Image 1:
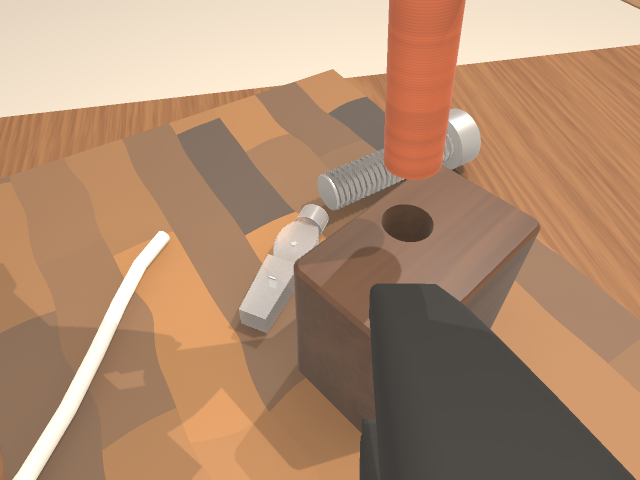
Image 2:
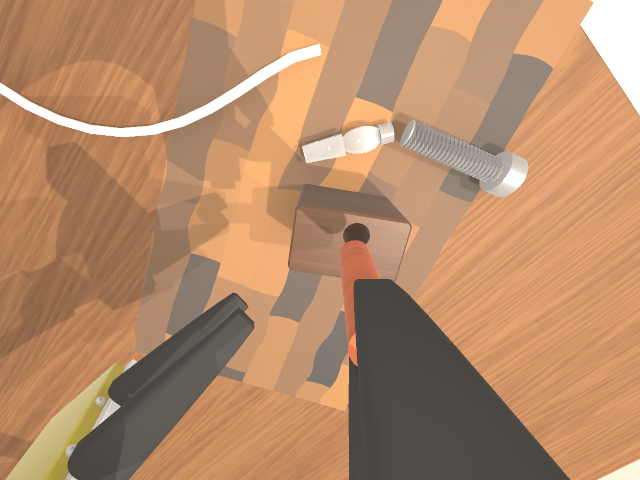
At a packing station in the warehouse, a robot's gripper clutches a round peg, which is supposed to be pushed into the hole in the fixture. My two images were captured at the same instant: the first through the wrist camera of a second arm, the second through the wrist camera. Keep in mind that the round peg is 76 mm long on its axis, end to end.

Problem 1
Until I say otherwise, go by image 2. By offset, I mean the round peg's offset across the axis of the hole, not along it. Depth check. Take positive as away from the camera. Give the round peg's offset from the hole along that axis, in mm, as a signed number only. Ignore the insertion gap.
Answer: -1.8

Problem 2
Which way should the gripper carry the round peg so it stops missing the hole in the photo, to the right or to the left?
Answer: It should carry it to the right.

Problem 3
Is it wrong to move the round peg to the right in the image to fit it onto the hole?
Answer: No

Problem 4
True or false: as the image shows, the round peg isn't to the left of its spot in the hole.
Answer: False

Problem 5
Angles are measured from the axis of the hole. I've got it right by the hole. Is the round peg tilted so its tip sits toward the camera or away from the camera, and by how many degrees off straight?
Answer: Tip away from the camera, 4.5°

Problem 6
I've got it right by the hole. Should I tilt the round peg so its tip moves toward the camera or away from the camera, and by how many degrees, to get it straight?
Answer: Tip toward the camera, 4.5°
